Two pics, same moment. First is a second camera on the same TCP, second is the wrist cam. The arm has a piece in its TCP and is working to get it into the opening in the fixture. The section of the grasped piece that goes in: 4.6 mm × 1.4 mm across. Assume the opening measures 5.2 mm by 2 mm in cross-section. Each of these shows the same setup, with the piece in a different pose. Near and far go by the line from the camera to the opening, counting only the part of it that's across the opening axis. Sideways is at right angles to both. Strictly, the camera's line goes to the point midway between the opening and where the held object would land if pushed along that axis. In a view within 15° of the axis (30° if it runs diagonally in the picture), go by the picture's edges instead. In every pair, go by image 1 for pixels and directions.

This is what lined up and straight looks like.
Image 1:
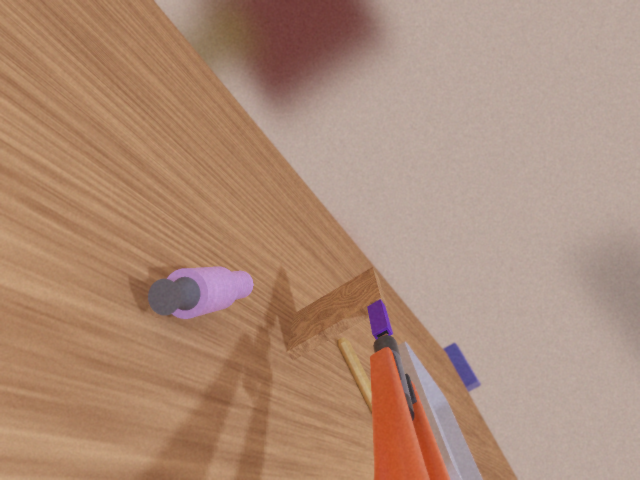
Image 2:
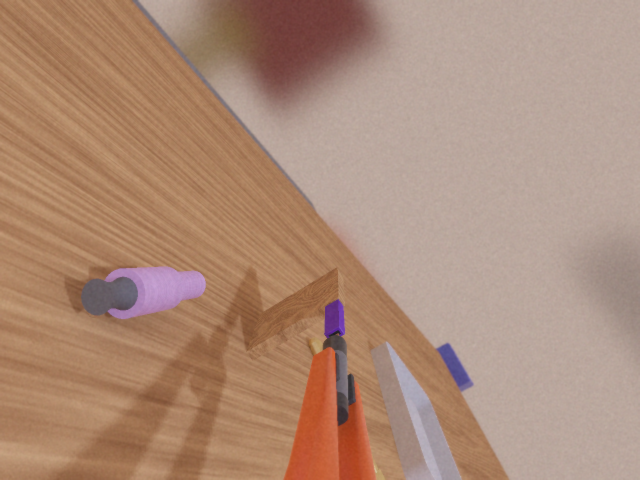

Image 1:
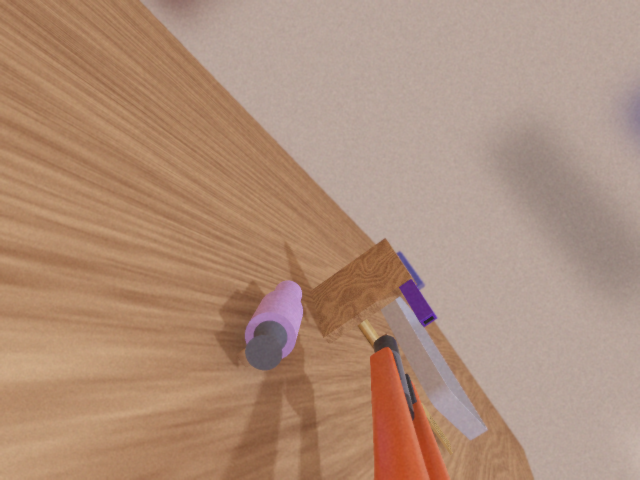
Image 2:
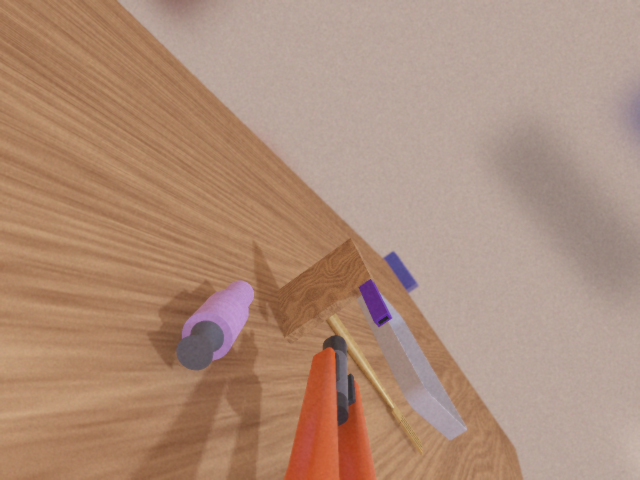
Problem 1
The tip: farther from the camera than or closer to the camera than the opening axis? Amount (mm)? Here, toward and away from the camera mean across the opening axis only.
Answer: Closer, 14 mm

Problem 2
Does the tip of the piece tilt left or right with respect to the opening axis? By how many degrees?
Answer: Right, 4.4 degrees

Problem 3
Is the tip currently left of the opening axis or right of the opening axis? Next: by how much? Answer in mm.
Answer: Left, 23 mm

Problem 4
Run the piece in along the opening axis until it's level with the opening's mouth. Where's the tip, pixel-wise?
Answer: [377, 322]

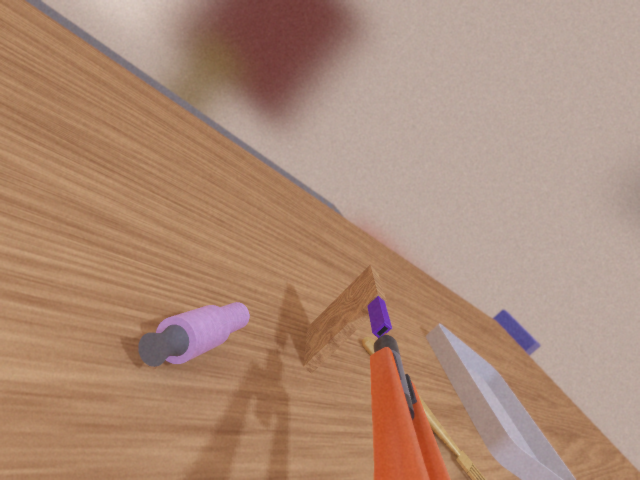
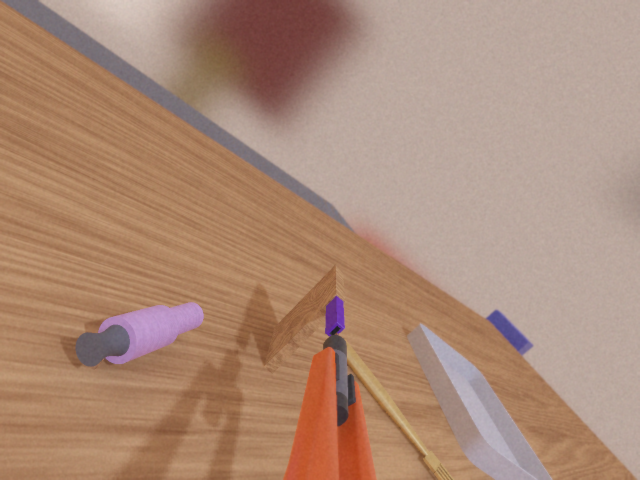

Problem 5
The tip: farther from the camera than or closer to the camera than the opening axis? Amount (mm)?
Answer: 0 mm

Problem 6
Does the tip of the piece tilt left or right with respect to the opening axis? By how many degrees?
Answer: Left, 0.1 degrees

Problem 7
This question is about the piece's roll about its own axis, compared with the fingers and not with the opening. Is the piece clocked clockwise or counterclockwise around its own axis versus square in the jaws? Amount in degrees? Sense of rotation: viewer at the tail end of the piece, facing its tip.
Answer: Counterclockwise, 14.8 degrees

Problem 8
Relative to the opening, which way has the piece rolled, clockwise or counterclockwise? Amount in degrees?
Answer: 0.0 degrees

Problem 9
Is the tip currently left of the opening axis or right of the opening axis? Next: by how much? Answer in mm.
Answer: 0 mm

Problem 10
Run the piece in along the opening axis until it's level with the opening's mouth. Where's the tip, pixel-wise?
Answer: [382, 331]

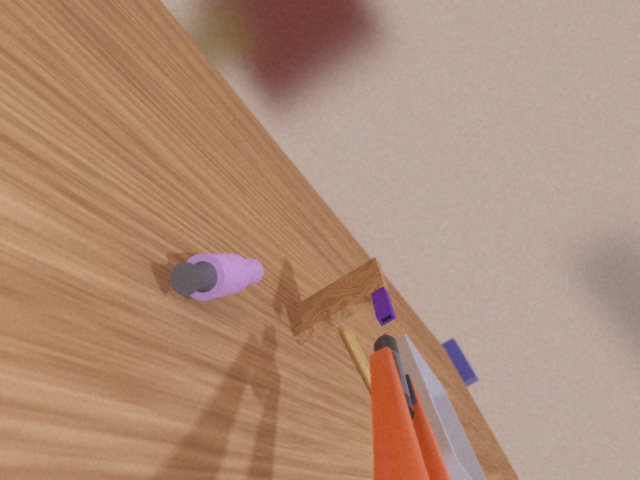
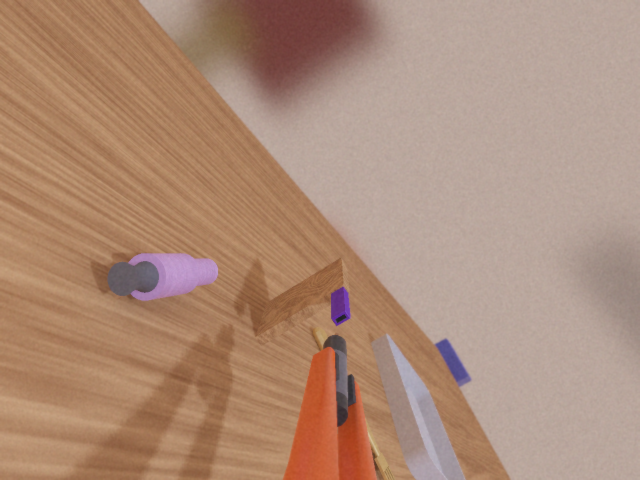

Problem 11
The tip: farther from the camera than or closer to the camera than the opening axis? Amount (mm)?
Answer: Farther, 1 mm

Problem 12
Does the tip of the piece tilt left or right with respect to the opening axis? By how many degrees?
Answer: Right, 0.2 degrees

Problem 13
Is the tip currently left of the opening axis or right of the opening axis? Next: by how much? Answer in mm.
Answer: Left, 4 mm

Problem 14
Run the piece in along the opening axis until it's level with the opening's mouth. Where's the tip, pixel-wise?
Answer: [379, 322]

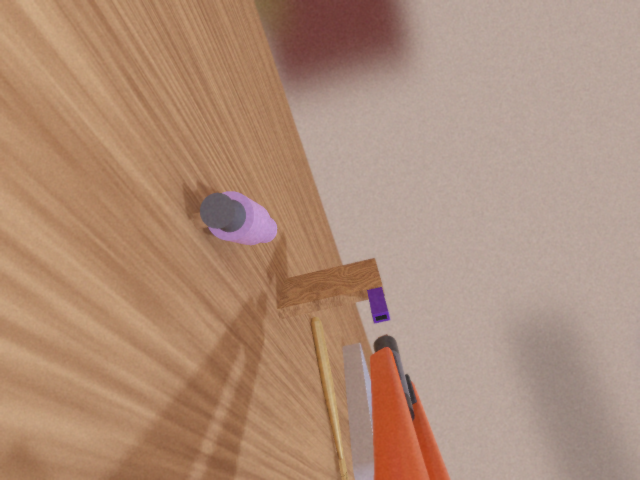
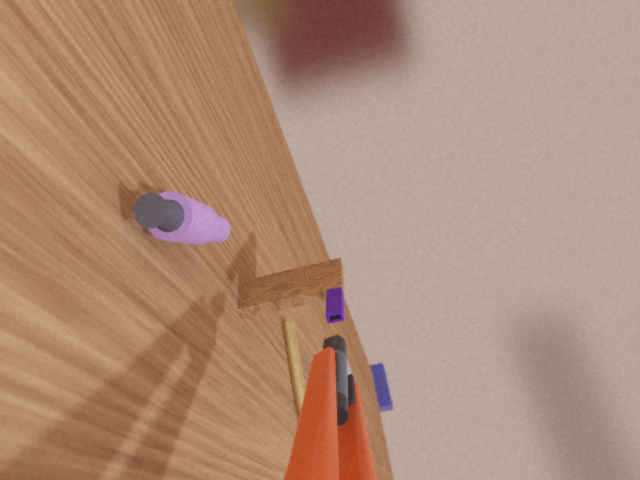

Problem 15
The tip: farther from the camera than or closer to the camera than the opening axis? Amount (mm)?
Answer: Farther, 4 mm

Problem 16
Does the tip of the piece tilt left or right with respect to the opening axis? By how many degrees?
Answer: Left, 0.4 degrees

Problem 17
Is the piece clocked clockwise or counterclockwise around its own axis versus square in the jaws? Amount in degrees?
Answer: Clockwise, 10.0 degrees

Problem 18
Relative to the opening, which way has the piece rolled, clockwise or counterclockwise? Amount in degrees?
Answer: Counterclockwise, 8.6 degrees

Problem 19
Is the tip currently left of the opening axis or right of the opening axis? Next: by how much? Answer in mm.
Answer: Left, 1 mm

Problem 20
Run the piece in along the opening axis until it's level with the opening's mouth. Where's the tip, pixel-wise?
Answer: [380, 325]
